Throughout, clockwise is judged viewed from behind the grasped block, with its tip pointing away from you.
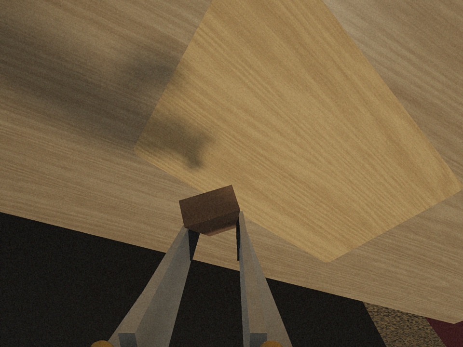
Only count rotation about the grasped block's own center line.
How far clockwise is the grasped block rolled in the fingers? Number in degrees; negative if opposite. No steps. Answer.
-18
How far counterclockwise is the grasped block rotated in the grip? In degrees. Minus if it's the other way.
18
